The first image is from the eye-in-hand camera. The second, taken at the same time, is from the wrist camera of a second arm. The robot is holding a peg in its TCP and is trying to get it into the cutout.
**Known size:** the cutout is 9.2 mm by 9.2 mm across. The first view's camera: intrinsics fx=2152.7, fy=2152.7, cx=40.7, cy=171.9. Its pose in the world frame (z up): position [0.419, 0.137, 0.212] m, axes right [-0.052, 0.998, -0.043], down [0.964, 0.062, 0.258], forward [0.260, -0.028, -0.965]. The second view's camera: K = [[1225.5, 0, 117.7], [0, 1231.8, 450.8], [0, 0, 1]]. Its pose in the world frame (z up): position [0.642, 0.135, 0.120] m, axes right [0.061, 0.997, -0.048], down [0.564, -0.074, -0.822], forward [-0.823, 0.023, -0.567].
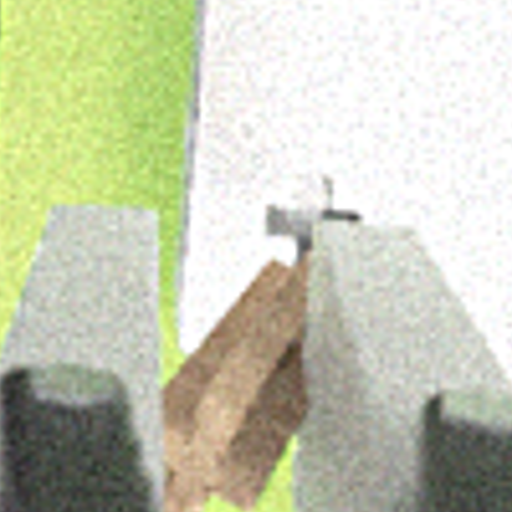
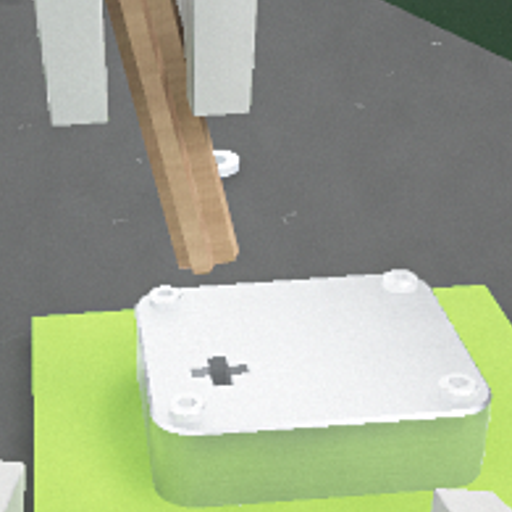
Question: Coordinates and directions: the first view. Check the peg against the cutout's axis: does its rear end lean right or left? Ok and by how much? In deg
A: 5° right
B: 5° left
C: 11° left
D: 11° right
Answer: C
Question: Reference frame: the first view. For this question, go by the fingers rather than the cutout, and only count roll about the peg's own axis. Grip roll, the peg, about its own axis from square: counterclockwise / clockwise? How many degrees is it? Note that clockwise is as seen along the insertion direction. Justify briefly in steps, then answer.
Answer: Across its leading end, its midline runs from [271, 269] to [353, 308]
Square in the fingers, that would run from [268, 283] to [357, 293]
So it's rolled about 20° clockwise
So: 20° clockwise
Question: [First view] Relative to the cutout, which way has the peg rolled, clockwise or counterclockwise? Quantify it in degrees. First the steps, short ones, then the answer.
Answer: Across its leading end, its midline runs from [271, 269] to [353, 308]
Matched to the cutout, that would run from [268, 283] to [357, 294]
So it's rolled about 19° clockwise
So: 19° clockwise
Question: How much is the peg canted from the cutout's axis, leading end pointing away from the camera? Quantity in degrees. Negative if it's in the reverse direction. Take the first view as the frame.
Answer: 9
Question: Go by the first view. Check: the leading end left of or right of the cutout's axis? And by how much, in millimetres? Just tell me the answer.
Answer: 1.6 mm left
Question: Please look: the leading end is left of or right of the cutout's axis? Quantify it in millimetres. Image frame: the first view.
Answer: 1.6 mm left
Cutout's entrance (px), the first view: [313, 225]
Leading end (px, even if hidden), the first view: [312, 288]
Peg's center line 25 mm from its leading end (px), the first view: [265, 360]
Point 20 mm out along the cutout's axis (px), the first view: [332, 292]
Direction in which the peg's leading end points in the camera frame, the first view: [0.26, -0.16, 0.95]
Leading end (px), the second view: [209, 262]
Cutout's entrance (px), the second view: [219, 369]
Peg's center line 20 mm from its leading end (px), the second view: [176, 135]
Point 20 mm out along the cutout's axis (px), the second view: [219, 254]
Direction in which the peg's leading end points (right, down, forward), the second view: [0.27, 0.83, 0.49]
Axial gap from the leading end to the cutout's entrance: 18.8 mm
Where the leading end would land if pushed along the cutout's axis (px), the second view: [210, 370]
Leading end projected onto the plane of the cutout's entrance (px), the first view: [296, 226]
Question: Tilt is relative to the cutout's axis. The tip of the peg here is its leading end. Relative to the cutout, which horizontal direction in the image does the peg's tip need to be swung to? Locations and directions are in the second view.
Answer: Left
